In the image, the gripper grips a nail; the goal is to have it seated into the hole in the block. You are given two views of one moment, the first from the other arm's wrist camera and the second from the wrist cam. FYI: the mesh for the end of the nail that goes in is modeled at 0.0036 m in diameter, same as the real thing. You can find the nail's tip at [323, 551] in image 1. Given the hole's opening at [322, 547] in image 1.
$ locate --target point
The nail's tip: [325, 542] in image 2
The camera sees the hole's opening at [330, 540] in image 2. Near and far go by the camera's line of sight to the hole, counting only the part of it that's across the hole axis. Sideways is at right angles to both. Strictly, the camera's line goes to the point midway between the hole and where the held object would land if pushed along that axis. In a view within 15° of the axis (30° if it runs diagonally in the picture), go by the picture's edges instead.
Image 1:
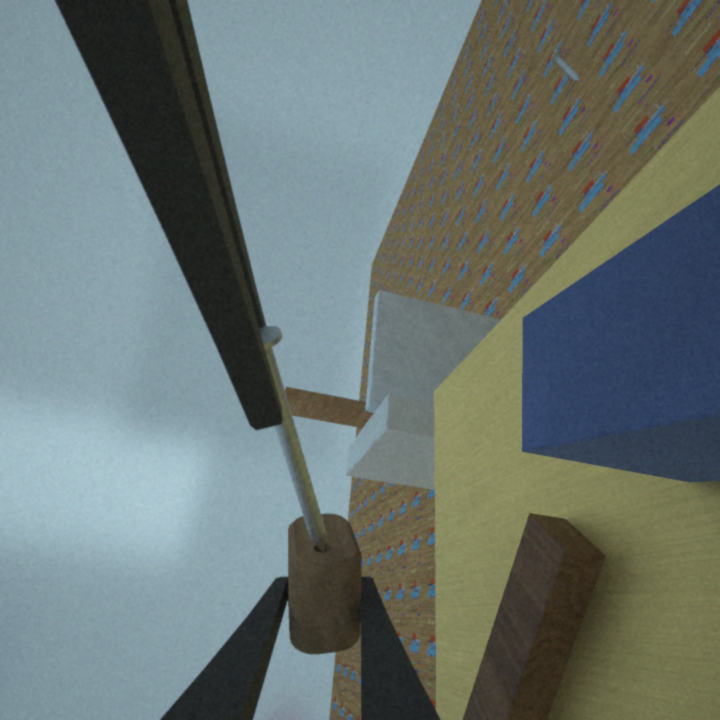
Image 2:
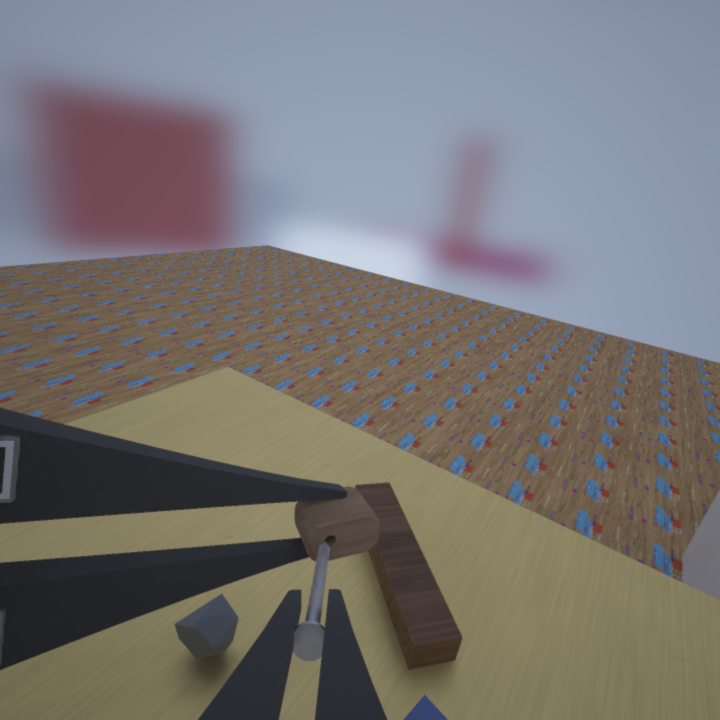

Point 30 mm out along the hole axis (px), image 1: [323, 416]
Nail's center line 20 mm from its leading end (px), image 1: [302, 484]
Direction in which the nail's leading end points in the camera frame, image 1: [0.16, 0.87, 0.47]
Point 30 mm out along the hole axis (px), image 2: [364, 606]
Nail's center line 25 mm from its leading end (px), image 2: [319, 578]
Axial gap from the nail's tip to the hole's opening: 0 mm
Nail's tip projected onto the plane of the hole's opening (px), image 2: [324, 542]
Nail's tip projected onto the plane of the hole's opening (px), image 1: [323, 552]
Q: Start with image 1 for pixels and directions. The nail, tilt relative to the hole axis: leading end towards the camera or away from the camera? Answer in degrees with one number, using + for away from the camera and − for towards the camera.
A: 22
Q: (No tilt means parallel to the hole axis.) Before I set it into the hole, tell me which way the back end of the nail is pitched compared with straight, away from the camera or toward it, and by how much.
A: Toward the camera by 22°
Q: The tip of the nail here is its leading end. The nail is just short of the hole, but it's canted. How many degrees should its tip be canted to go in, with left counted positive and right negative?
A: +12°
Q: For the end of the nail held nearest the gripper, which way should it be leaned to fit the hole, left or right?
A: right
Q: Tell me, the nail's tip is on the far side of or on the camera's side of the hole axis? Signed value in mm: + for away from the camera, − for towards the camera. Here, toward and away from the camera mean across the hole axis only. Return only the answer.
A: -2
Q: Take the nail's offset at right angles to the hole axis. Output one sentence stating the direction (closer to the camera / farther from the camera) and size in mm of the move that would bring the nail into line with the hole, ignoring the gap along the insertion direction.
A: Move it 2 mm farther from the camera.
